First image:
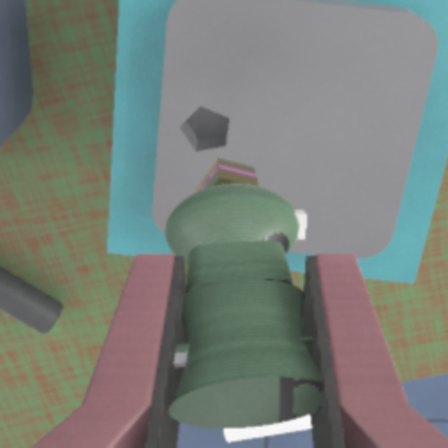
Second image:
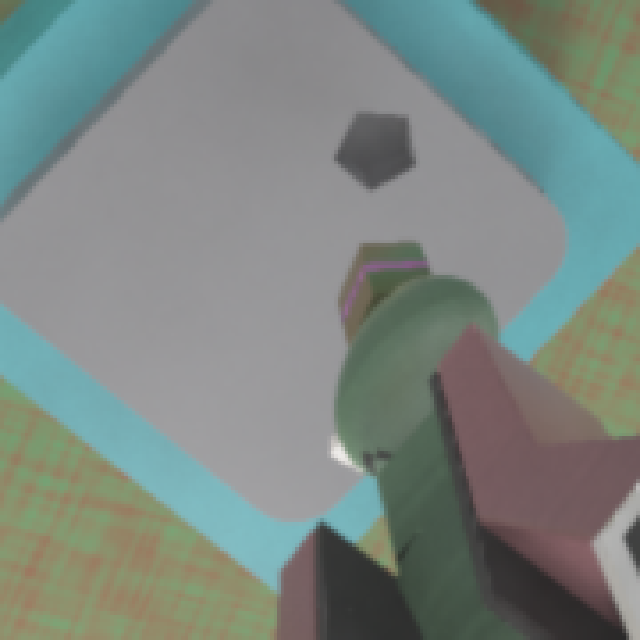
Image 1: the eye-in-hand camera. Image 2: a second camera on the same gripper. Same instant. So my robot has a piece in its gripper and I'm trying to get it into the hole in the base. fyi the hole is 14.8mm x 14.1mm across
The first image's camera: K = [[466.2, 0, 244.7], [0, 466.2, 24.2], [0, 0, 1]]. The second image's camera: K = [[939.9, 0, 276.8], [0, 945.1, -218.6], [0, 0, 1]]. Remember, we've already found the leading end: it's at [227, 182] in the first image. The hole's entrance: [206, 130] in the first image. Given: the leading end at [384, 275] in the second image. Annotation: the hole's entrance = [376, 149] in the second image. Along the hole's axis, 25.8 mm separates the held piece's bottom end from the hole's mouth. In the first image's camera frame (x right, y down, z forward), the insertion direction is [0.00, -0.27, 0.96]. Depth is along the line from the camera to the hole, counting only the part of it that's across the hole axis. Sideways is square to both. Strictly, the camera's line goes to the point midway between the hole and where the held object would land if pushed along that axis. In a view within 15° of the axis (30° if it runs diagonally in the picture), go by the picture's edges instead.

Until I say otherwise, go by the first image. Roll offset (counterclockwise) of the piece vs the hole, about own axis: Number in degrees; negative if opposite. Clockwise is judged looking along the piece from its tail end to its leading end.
7

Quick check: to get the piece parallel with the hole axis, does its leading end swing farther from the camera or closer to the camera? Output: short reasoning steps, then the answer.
Leading end at [227, 182]
50 mm back along its center line: [250, 379]
If it were straight, that would be at [214, 405]
The difference has a component of 26.2 px closer to the camera
At about 5.68 px/mm, that's 26.2 / 5.68 = 4.6 mm
Its tail end leans asin(4.6 / 50) = 5° that way, so its leading end points farther from the camera
So: Closer

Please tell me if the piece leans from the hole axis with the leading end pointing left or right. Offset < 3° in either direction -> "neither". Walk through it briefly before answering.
Leading end at [227, 182]
50 mm back along its center line: [250, 379]
If it were straight, that would be at [214, 405]
The difference has a component of 31.8 px right
At about 7.5 px/mm, that's 31.8 / 7.5 = 4.2 mm
Its tail end leans asin(4.2 / 50) = 5° that way, so its leading end points left
So: Left
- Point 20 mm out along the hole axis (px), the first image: [199, 169]
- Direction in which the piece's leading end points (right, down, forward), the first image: [-0.09, -0.19, 0.98]
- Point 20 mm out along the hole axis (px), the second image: [405, 213]
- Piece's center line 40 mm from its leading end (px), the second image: [472, 558]
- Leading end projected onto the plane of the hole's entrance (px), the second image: [351, 182]
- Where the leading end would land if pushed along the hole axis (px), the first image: [231, 130]
